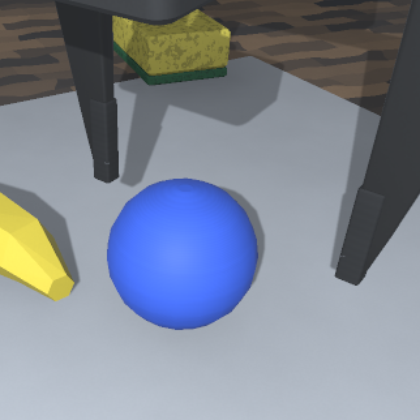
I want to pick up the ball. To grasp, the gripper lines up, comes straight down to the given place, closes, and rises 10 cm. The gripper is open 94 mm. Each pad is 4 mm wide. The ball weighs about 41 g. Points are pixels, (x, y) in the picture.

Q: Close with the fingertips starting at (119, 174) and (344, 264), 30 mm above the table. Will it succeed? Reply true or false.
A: false
